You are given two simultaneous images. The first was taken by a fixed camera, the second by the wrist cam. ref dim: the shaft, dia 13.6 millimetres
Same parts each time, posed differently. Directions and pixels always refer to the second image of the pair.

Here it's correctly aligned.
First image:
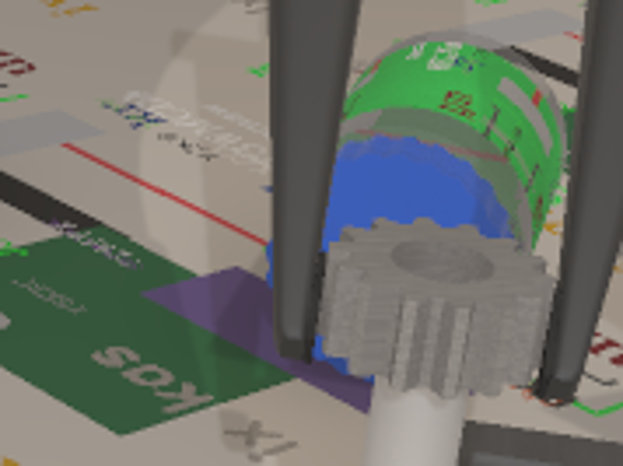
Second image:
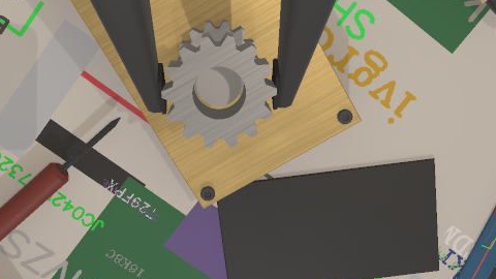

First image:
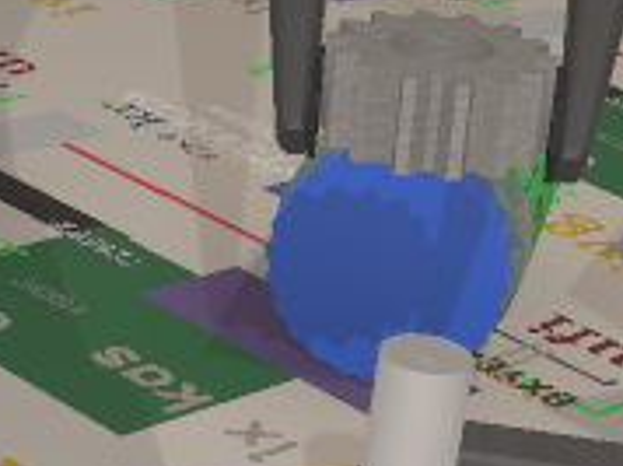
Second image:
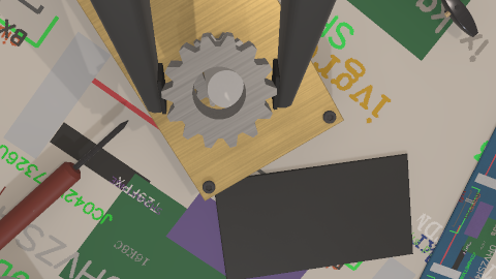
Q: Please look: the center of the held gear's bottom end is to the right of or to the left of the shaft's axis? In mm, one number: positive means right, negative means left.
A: -4.3
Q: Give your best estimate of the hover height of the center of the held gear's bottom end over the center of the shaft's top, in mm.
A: 29.7 mm

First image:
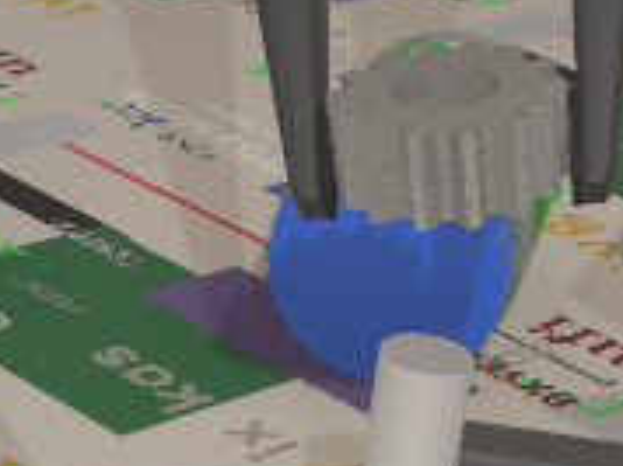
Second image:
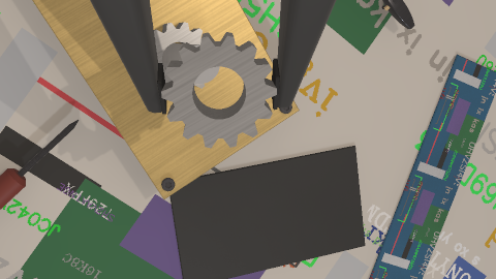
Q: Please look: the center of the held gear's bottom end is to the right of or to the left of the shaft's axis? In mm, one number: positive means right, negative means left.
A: -0.3
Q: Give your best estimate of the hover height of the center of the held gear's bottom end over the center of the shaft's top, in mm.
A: 28.5 mm

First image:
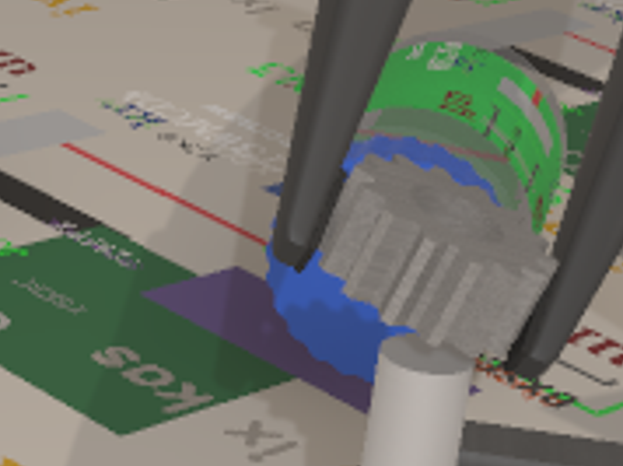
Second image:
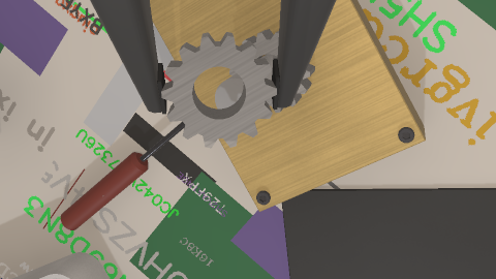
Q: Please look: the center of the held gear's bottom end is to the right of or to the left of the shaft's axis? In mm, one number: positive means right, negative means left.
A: -3.3
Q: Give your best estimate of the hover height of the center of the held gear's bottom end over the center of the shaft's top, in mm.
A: 6.5 mm
